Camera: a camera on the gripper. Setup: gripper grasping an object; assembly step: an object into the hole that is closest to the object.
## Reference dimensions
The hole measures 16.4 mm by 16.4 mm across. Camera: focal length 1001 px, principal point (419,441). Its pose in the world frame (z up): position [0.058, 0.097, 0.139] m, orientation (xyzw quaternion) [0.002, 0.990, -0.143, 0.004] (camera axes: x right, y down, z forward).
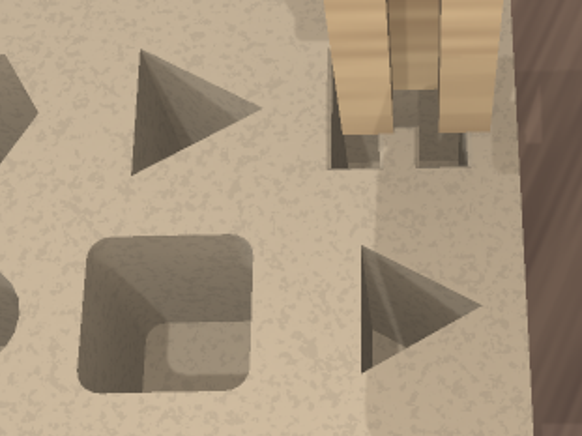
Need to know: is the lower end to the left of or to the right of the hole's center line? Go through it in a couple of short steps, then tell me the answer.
Lower end at (415,76), hole at (398,105)
Gap along the axis ≈ 8.3 mm
Pushed straight in, it lands at (416,119)
Its miss has a component of 17.0 px to the right
Scale that way ≈ 8.21 px/mm
Offset = 17.0 / 8.21 = 2.1 mm
Answer: Right

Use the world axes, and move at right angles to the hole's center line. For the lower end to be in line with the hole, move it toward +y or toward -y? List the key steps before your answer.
Move to the right ≈ -2.1 mm, along [-1.00, -0.03, 0.00]
Move further from the camera ≈ 2.1 mm, along [0.03, -1.00, 0.00]
y: -2.1 × -0.03 + 2.1 × -1.0 = -2.0 mm
Answer: -y

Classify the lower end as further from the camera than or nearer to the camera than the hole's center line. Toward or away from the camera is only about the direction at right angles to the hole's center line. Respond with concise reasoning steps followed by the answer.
Lower end at (415,76), hole at (398,105)
Gap along the axis ≈ 8.3 mm
Pushed straight in, it lands at (416,119)
Its miss has a component of 14.9 px nearer to the camera
Scale that way ≈ 7.11 px/mm
Offset = 14.9 / 7.11 = 2.1 mm
Answer: Nearer

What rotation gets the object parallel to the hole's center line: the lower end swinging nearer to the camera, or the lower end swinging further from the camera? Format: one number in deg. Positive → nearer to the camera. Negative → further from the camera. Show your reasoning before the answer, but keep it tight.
If it were straight, the object would be seen about 36° from end-on
It's seen about 36° from end-on
Its top leans 36 - 36 = 0°
Answer: 0

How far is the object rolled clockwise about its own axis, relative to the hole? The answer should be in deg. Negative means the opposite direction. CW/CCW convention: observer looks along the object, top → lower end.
0

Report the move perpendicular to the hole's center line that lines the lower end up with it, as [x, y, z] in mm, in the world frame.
[2.1, -2.0, 0.0]

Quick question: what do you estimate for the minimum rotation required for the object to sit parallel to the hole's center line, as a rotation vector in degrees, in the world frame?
[0, 0, 0]

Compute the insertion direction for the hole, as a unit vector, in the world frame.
[0.00, 0.00, -1.00]

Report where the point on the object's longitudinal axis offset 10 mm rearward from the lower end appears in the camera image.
(413,15)

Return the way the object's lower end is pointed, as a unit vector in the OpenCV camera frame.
[0.01, 0.28, 0.96]

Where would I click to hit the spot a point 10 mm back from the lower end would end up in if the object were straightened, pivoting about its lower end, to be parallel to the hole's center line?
(413,15)

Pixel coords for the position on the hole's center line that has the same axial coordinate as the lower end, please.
(396,61)
